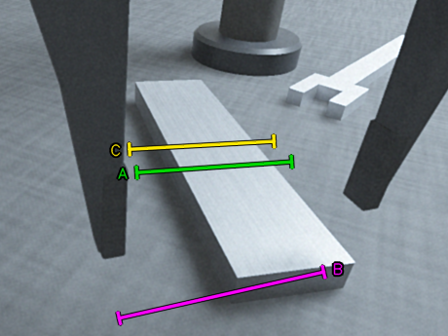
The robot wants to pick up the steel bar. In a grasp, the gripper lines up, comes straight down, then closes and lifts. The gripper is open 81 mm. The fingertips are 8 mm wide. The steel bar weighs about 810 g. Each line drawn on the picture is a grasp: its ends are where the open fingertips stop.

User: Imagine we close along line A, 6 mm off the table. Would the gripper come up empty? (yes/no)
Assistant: no
